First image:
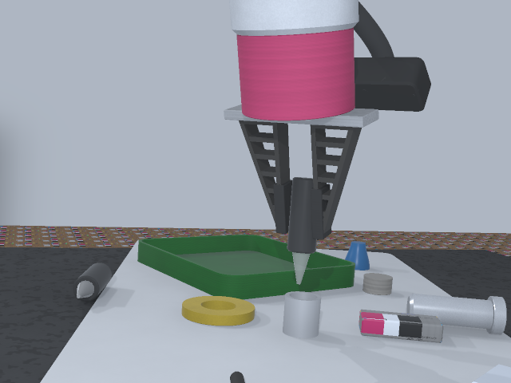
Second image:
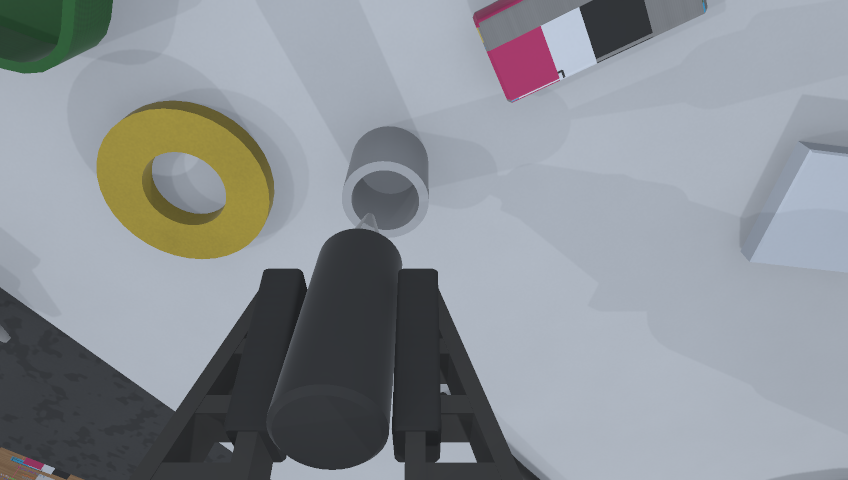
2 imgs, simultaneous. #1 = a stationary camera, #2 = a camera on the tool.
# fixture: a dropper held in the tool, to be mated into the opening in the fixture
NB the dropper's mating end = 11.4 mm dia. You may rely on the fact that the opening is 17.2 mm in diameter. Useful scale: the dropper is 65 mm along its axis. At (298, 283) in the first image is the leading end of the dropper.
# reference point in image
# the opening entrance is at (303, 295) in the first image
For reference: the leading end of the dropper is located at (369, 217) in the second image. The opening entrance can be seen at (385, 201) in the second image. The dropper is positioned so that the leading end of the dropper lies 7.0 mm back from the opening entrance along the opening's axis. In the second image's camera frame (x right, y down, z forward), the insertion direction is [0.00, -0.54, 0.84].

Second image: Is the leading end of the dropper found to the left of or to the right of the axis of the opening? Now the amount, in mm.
3 mm left
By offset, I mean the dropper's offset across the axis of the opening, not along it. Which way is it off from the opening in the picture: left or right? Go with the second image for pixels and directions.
Left
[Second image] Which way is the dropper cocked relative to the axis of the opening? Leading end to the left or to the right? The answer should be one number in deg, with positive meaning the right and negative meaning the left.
1
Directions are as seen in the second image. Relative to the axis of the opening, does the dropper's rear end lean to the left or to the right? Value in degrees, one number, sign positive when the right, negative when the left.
-1
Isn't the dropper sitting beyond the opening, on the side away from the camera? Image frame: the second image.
Yes
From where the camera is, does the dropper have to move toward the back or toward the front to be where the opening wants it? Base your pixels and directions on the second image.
front
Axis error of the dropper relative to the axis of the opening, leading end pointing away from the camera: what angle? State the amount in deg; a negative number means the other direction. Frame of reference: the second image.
2
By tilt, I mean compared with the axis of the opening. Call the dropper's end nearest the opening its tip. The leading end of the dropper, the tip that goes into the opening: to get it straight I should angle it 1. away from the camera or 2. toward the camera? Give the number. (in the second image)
2
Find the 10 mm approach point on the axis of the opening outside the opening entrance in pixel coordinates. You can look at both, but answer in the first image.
(304, 279)
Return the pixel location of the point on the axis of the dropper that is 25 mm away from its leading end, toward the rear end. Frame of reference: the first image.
(301, 243)
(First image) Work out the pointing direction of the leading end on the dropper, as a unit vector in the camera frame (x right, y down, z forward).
[-0.08, 1.00, 0.06]
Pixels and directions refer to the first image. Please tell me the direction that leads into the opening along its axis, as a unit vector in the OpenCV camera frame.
[-0.07, 0.99, 0.09]
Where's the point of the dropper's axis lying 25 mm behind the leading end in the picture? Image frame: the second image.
(358, 275)
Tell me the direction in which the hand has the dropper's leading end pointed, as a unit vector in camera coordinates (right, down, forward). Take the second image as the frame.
[0.01, -0.51, 0.86]
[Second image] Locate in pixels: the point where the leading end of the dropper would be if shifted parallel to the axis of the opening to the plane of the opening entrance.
(372, 203)
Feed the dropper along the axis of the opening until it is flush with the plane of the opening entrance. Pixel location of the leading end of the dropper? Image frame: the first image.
(297, 295)
